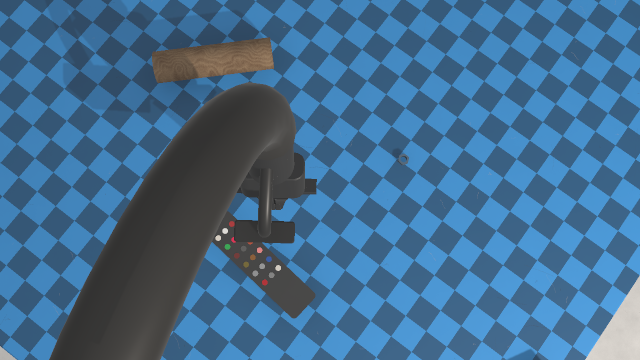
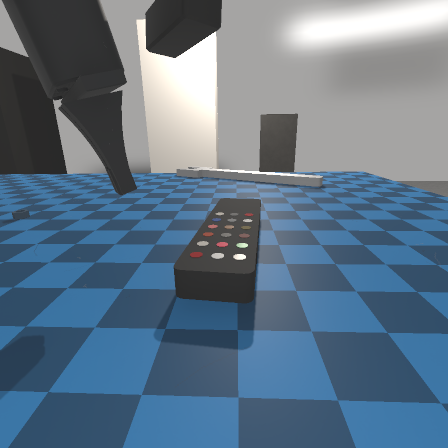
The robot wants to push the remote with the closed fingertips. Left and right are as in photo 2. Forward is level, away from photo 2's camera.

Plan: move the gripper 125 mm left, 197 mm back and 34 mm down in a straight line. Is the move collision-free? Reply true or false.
false
